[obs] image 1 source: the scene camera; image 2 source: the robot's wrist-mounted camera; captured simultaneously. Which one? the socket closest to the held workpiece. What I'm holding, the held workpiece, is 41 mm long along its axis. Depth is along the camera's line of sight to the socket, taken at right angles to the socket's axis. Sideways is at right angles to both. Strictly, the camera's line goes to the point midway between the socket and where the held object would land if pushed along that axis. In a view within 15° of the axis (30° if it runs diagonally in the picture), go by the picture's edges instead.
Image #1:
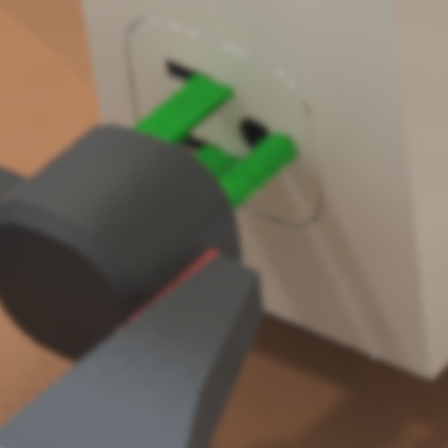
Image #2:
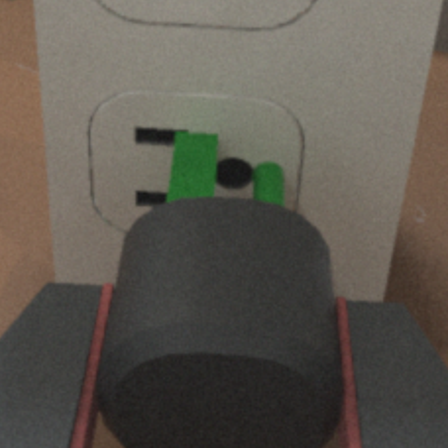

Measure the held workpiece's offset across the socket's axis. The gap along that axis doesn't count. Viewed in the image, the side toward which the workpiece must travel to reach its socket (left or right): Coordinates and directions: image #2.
Left

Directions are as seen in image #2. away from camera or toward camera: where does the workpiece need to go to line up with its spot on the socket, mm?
away from camera, 1.1 mm

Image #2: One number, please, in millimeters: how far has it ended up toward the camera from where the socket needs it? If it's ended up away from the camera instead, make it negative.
+1.1 mm
